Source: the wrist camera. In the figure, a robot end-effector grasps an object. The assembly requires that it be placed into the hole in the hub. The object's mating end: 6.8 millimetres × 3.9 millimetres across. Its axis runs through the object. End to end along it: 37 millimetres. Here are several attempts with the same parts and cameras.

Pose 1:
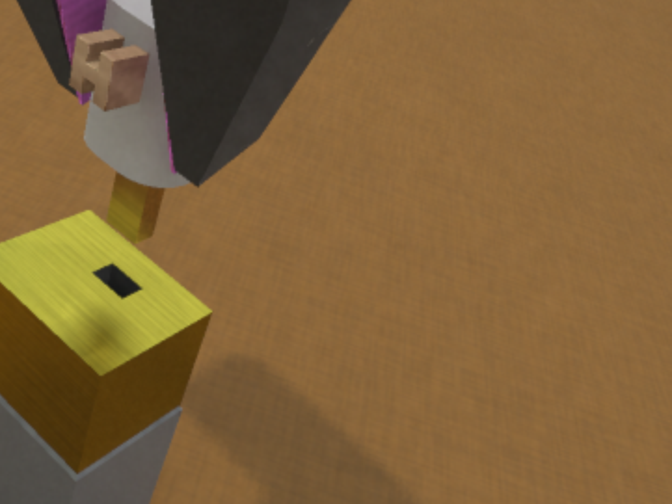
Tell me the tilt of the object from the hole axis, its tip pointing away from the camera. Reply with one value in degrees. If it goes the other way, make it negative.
0
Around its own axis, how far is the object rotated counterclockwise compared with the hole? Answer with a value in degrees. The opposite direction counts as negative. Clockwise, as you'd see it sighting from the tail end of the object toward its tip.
0
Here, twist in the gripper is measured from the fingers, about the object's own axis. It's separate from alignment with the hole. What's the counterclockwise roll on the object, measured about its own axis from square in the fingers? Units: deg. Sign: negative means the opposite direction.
0
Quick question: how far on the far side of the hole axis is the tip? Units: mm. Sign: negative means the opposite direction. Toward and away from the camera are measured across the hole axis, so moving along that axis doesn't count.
0
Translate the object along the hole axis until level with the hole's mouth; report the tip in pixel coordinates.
(117, 280)

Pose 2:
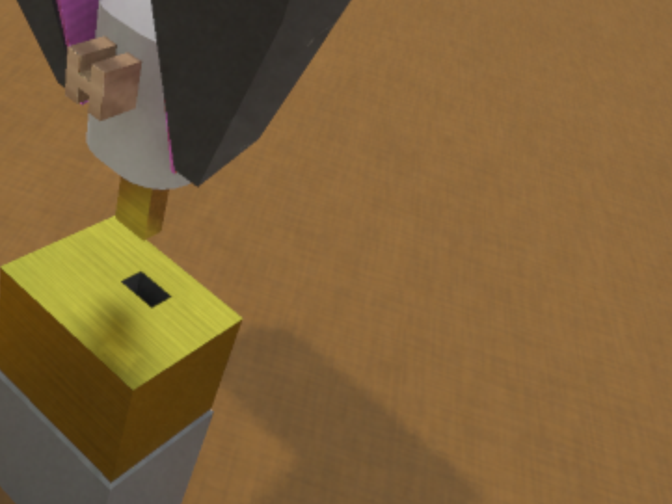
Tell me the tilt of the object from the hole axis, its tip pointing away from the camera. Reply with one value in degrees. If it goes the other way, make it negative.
2
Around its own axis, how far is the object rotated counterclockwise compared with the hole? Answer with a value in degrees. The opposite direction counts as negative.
0
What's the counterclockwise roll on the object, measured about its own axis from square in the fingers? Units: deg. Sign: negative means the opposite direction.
0
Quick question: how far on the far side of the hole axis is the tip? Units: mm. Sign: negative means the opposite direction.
3
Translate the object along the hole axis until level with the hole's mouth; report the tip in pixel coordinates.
(128, 272)

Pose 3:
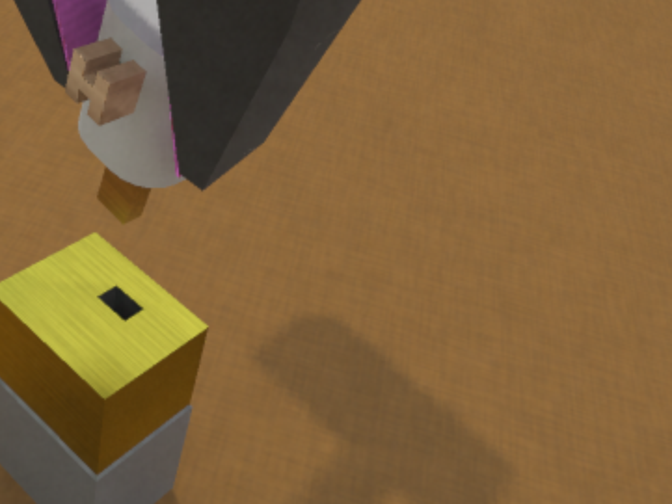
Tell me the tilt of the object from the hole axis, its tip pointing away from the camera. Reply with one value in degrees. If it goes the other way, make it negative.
6
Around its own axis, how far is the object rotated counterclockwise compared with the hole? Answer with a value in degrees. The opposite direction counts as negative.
0
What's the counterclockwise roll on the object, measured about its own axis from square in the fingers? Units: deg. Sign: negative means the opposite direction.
0
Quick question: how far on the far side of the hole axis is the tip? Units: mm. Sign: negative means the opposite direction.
0
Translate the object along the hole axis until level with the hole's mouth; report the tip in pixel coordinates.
(109, 303)

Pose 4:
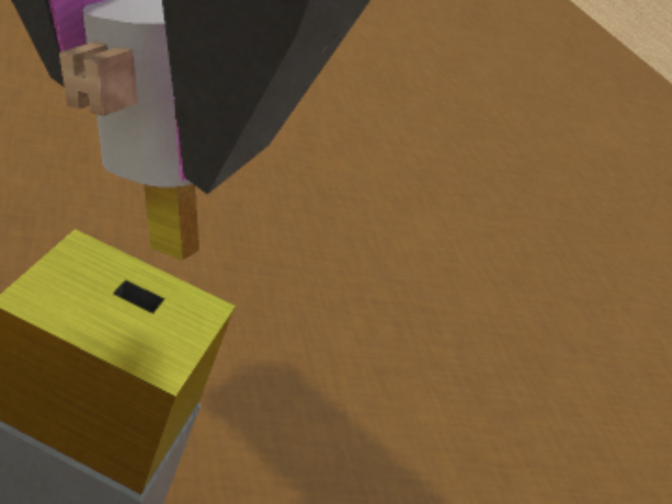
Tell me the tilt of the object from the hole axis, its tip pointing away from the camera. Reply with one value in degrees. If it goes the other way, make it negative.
-5
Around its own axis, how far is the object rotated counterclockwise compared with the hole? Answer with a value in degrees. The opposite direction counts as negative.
-18
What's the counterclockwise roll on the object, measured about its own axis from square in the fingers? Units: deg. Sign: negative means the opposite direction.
2
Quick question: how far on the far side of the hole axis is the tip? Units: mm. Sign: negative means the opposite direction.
-1
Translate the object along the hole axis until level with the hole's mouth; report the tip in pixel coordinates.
(158, 306)

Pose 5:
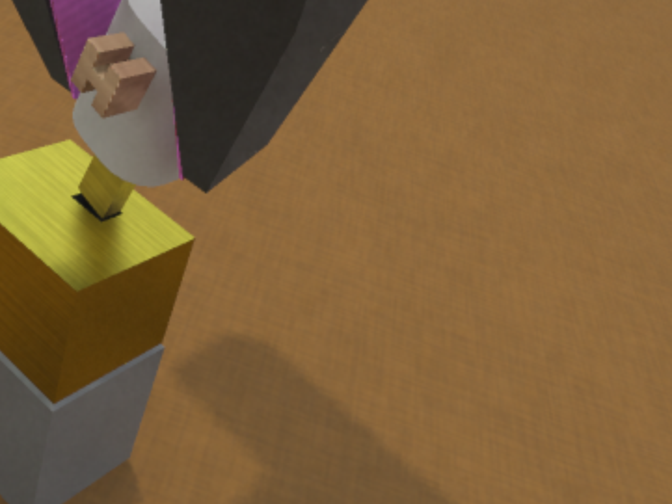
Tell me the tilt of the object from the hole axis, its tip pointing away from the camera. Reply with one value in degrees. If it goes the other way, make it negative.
11
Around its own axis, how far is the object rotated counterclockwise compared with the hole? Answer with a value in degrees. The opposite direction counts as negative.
0
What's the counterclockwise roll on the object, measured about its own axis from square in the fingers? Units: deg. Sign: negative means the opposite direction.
0
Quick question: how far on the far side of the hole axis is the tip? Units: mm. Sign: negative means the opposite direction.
0
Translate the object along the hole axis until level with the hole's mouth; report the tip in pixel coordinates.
(97, 205)
